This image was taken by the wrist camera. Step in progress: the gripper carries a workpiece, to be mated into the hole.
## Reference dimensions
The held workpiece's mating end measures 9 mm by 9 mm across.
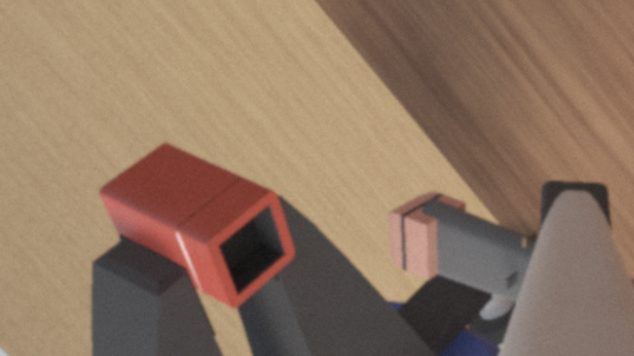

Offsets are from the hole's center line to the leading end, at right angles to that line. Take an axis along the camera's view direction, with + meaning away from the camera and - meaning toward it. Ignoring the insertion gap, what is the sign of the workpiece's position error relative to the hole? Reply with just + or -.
+
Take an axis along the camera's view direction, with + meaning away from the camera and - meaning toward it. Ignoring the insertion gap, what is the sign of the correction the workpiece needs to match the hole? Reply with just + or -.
-
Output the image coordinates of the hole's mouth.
(253, 250)
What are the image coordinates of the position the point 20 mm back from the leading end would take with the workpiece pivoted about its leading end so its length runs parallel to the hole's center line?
(514, 272)
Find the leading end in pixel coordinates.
(404, 224)
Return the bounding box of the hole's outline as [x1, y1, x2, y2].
[219, 205, 284, 294]
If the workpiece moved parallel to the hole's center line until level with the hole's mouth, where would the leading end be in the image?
(308, 182)
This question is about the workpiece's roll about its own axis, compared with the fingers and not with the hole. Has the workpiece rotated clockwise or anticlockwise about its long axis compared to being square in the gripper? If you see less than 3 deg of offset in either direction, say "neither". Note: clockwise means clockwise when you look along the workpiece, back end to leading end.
neither
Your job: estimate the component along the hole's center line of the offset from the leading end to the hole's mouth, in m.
0.0193 m
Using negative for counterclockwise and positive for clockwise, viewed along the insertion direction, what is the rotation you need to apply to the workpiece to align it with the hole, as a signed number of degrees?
-14°
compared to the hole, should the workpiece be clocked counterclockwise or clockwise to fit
counterclockwise
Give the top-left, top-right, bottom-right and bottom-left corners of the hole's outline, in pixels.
(219, 245), (269, 205), (284, 254), (238, 294)
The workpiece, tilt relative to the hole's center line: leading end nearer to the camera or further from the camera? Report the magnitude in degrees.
further, 3 deg
